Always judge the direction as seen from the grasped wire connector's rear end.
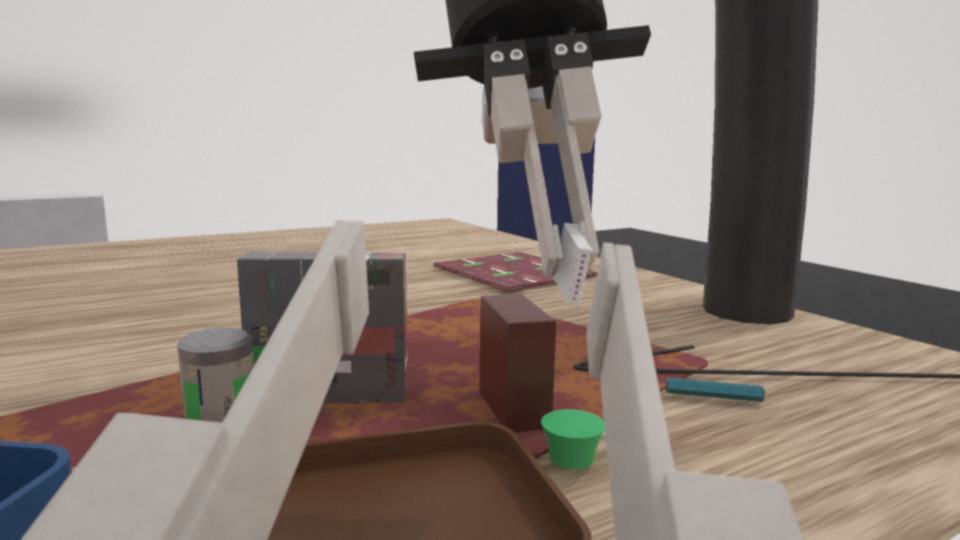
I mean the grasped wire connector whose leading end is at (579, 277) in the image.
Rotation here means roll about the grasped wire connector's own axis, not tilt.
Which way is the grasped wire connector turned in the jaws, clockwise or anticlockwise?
Anticlockwise
